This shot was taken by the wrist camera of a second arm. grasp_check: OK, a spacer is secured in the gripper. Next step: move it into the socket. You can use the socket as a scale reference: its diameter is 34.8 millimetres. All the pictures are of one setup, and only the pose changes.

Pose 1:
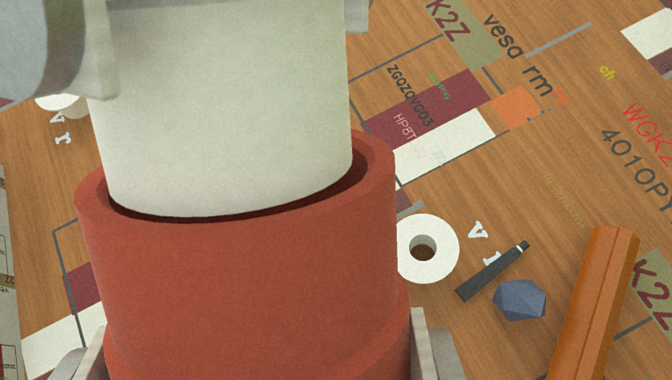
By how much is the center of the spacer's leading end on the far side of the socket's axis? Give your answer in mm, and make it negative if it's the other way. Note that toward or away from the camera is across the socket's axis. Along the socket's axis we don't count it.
-0.9
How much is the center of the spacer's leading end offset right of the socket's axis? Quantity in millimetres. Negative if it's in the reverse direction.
-0.9
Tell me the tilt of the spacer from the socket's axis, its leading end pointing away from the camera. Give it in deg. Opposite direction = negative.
0
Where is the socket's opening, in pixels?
(241, 163)
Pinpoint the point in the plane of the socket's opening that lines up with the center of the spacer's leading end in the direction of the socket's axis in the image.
(235, 166)
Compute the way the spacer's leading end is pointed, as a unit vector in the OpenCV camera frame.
[0.06, 0.93, 0.37]

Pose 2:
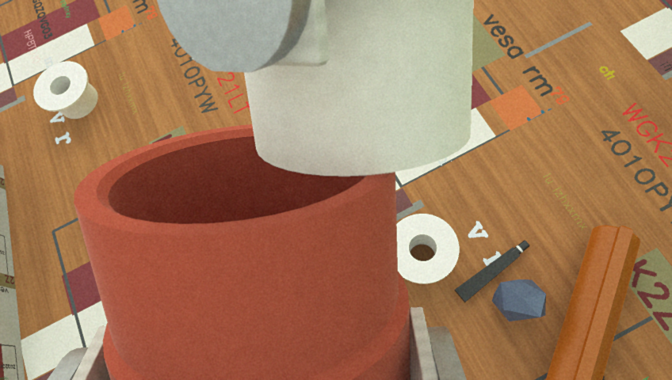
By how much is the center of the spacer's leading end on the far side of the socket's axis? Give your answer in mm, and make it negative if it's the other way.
6.5
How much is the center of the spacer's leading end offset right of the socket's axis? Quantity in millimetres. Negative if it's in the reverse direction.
17.7
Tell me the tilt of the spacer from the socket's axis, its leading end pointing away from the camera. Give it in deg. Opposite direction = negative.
2
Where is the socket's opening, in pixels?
(241, 163)
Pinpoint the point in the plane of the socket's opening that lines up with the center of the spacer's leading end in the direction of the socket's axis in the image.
(362, 139)
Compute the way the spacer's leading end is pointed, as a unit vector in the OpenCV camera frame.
[0.08, 0.91, 0.40]

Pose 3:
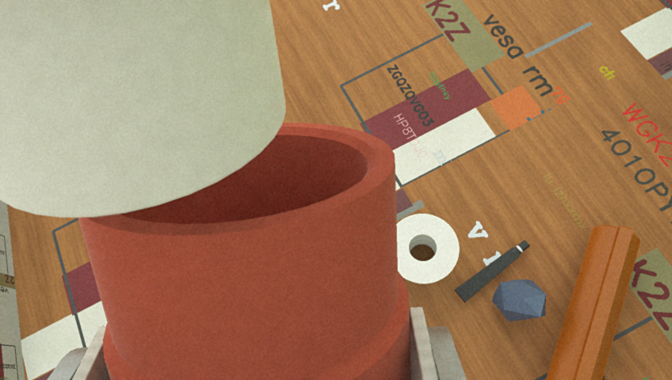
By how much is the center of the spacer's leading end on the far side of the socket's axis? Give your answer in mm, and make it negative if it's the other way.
-8.3
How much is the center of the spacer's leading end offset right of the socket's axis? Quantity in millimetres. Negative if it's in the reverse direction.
-10.7
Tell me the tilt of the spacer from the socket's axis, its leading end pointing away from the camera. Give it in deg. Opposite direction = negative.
15
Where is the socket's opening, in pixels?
(241, 163)
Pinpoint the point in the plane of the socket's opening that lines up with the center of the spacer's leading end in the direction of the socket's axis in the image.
(159, 199)
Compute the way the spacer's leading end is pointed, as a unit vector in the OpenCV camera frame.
[0.08, 0.79, 0.61]

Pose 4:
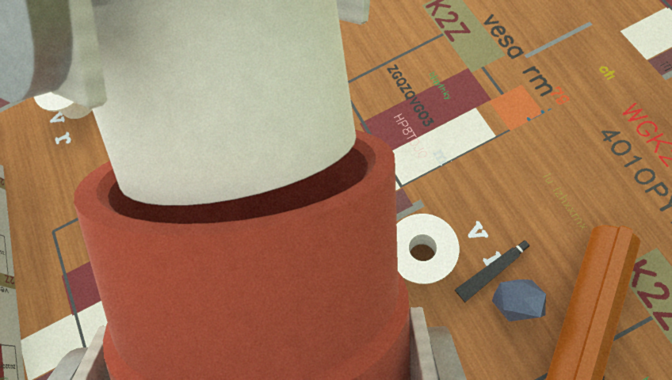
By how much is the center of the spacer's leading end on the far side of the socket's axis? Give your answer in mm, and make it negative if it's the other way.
0.2
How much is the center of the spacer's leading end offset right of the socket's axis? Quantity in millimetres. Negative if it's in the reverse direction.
0.1
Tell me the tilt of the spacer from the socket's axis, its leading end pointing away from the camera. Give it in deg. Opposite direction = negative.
0
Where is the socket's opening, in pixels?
(241, 163)
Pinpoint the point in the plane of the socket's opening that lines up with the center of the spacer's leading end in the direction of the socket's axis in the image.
(242, 163)
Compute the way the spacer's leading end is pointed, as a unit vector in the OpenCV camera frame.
[0.15, 0.91, 0.39]

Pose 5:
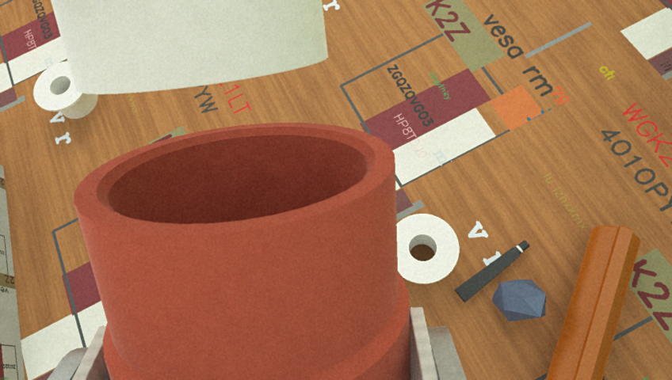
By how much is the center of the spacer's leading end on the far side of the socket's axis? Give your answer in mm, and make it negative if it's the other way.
2.3
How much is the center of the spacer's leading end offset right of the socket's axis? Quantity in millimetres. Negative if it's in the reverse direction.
-2.5
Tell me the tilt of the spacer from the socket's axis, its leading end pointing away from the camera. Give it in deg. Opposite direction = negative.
-3
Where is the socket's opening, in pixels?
(241, 163)
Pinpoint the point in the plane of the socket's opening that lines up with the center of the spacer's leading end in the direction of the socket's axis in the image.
(222, 161)
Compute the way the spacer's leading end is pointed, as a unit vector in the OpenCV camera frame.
[0.11, 0.94, 0.33]

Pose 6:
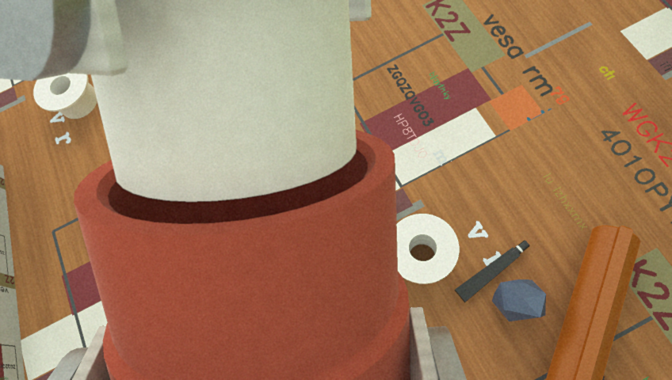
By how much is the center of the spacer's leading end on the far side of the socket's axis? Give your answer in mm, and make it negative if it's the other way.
0.0
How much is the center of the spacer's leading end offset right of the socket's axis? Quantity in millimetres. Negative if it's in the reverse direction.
0.0
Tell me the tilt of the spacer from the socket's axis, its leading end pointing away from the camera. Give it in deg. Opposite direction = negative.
0
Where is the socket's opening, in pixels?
(241, 163)
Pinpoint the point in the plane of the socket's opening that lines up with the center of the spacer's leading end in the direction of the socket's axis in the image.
(241, 163)
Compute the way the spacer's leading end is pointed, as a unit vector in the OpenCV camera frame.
[0.06, 0.93, 0.37]

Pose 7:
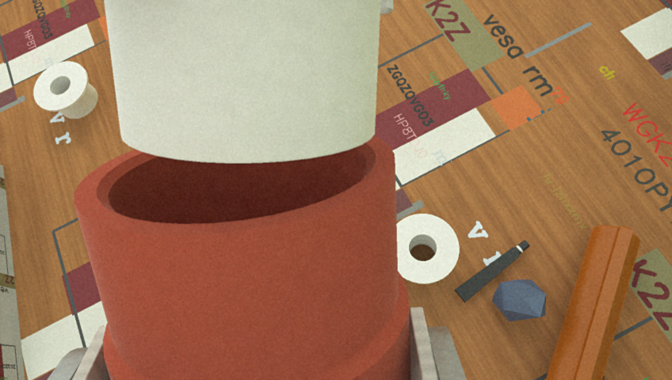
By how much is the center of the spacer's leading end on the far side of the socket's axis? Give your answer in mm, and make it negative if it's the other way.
-2.2
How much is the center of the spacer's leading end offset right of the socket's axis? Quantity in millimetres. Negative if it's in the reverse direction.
2.2
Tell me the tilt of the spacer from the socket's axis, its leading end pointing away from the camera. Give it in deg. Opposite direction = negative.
-1
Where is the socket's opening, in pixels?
(241, 163)
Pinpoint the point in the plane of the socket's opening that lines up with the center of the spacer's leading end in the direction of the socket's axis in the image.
(258, 166)
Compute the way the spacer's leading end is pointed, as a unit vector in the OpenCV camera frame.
[-0.02, 0.94, 0.34]

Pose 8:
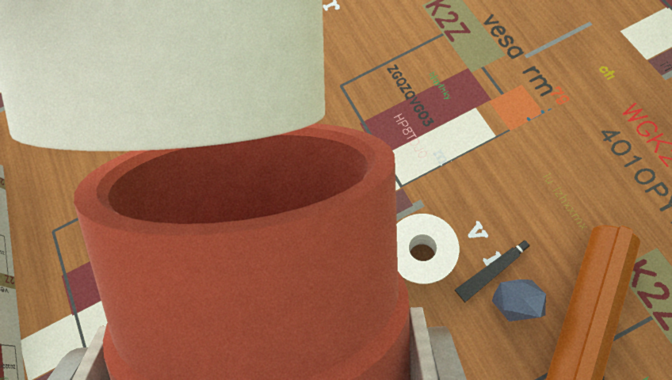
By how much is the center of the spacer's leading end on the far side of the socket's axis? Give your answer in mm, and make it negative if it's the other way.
-10.3
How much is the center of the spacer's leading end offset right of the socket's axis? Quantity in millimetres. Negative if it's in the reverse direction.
-6.3
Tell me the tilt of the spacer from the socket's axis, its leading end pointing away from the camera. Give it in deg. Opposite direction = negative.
-4
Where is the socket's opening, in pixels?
(241, 163)
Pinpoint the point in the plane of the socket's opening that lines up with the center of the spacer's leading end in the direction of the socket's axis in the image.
(194, 198)
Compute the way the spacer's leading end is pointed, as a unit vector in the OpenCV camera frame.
[0.02, 0.95, 0.30]
